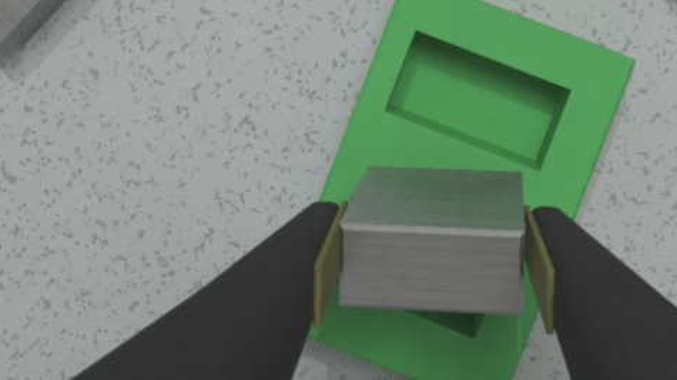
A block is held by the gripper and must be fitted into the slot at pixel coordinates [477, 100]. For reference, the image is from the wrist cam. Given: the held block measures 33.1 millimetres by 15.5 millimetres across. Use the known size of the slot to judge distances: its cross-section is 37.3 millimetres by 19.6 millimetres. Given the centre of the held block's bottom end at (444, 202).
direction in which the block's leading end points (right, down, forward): [0.09, -0.10, 0.99]
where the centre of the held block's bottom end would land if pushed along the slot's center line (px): (445, 194)
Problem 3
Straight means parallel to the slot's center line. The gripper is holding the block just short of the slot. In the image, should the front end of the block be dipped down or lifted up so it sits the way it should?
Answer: down
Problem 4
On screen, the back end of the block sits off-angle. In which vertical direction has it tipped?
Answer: Down
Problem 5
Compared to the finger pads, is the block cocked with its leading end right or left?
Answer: right
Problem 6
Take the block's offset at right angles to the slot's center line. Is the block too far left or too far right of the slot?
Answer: left
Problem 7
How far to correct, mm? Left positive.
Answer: -7.3 mm
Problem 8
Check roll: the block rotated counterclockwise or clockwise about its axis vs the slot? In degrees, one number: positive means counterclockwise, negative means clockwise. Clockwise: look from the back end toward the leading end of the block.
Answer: 19.9
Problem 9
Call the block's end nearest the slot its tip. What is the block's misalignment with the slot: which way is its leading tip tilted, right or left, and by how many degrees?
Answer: Right, 2.6 degrees
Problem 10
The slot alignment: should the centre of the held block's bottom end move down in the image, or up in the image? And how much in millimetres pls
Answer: up, 21.2 mm
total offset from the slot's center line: 22.4 mm
